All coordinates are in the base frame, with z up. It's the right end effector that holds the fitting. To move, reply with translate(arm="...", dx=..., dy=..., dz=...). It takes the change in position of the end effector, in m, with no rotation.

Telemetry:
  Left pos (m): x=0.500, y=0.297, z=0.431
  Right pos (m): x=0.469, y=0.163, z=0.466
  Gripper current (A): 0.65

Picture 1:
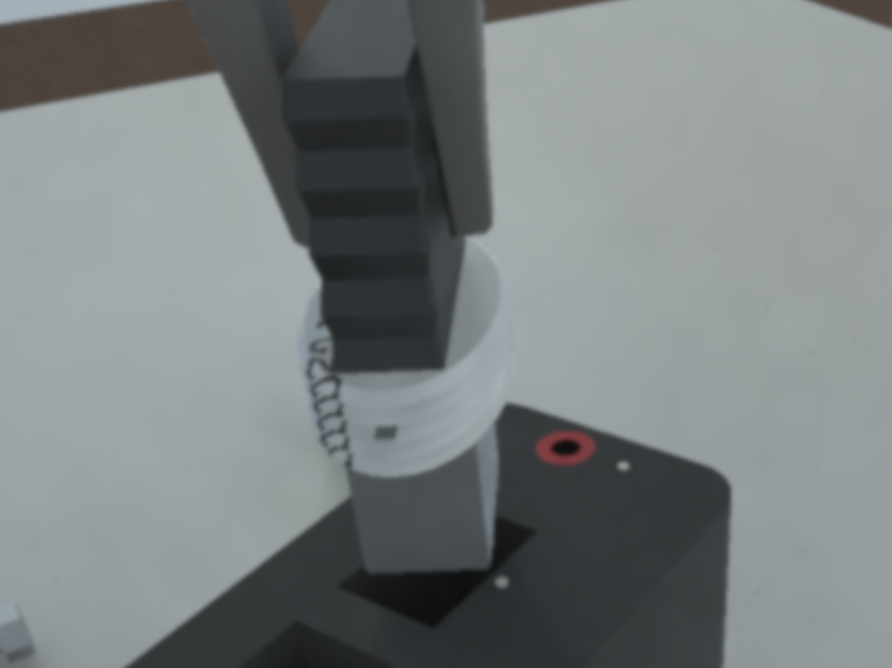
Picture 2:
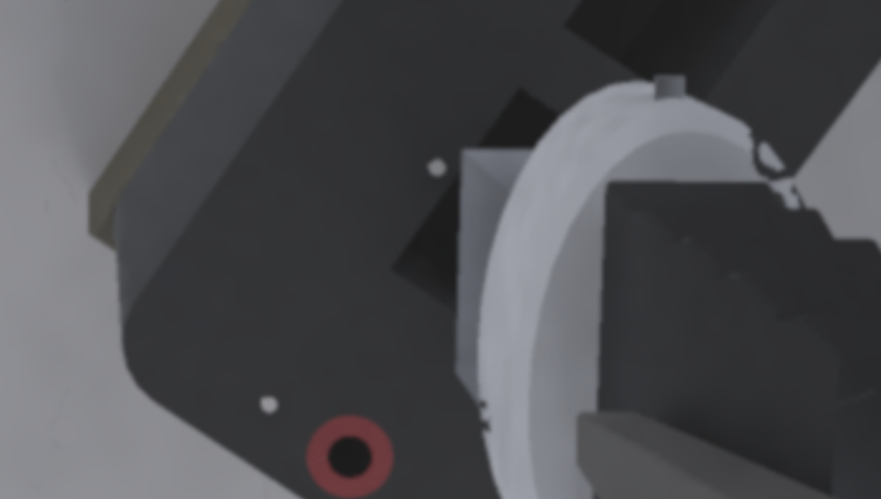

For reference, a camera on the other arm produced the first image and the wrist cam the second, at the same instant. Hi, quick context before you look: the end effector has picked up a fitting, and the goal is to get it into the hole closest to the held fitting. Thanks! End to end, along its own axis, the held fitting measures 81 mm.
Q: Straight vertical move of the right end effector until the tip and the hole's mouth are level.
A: translate(arm="right", dx=0.000, dy=0.000, dz=-0.006)

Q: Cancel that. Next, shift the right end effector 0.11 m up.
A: translate(arm="right", dx=0.000, dy=0.000, dz=0.110)
